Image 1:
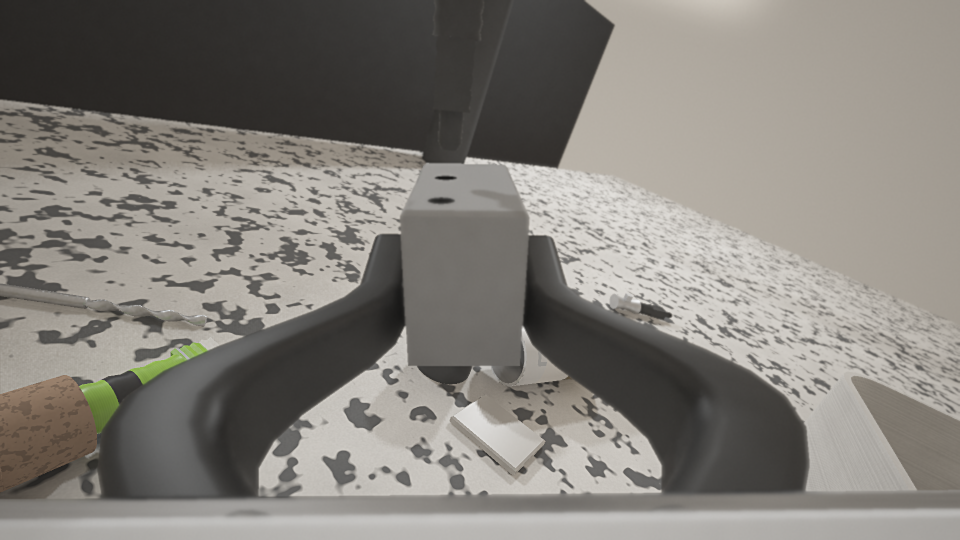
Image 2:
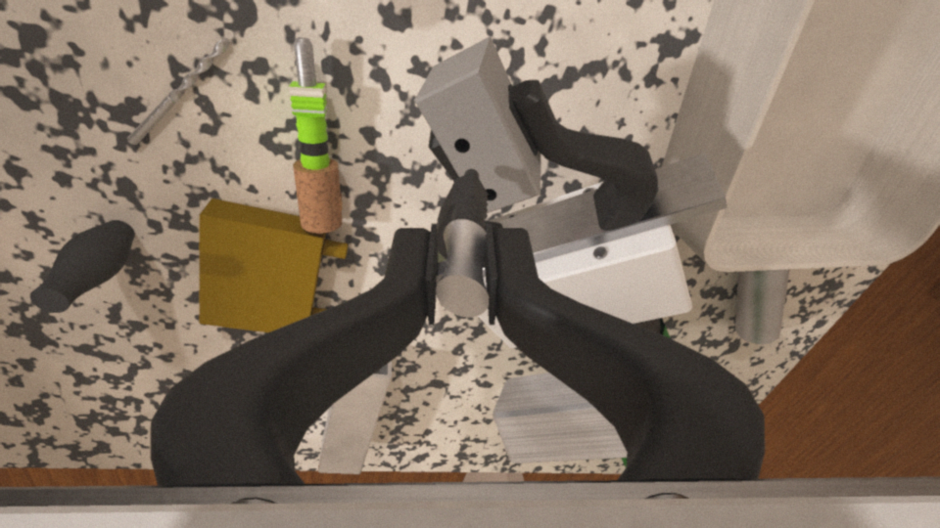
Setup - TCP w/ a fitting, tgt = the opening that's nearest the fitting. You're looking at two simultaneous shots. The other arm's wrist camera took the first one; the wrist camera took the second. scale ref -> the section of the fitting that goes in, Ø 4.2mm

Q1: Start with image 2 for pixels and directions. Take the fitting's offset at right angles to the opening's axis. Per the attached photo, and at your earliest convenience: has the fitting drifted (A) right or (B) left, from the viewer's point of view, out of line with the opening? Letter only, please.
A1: A
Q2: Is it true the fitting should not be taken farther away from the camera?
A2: Yes
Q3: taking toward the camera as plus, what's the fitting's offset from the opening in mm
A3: -3.7 mm
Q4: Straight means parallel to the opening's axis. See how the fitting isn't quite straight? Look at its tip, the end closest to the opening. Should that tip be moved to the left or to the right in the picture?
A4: Right
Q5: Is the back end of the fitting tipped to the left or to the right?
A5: right
